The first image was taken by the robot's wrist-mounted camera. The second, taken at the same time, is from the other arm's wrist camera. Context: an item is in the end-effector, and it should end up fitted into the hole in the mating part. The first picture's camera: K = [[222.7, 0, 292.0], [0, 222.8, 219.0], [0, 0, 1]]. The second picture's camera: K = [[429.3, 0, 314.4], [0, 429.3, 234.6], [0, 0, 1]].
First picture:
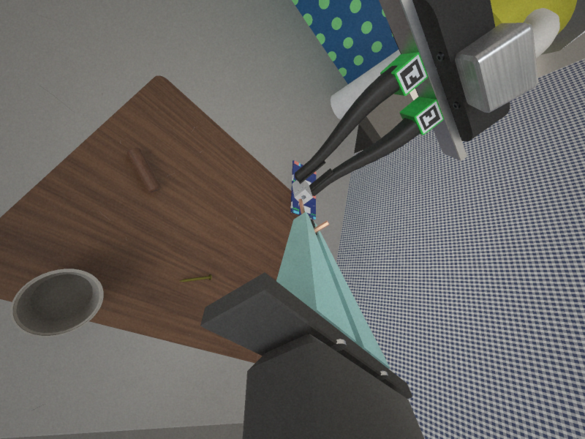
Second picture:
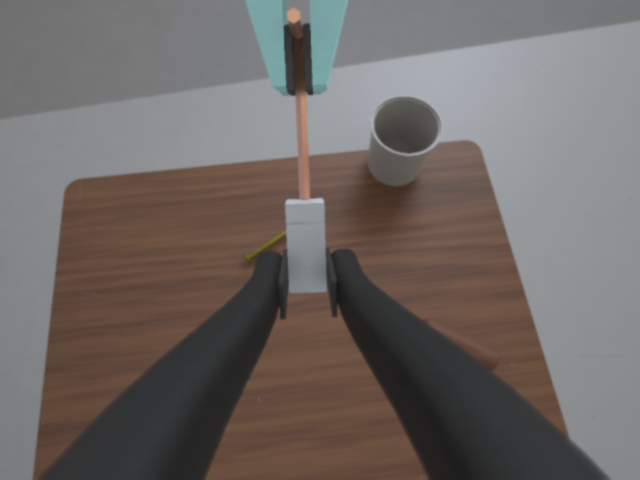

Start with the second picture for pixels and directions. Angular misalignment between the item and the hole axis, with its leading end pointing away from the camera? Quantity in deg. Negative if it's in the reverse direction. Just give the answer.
0

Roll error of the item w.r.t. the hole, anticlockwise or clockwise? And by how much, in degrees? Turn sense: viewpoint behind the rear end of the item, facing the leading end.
Unclear from this view: probably between 32° clockwise and 8° anticlockwise. I'd look again from closer, or from another side.

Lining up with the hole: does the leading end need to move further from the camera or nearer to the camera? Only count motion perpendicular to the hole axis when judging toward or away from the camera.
Nearer

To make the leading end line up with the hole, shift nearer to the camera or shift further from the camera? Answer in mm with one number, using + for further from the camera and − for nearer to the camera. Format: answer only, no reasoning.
-3
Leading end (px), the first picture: (300, 200)
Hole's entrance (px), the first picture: (303, 197)
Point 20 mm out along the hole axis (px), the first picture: (307, 211)
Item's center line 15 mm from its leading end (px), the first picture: (302, 210)
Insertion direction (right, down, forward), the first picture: [-0.08, -0.58, 0.81]
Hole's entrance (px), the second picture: (304, 201)
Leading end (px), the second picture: (304, 199)
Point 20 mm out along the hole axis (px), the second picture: (301, 124)
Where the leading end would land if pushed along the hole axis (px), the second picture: (304, 199)
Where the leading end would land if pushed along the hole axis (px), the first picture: (300, 200)
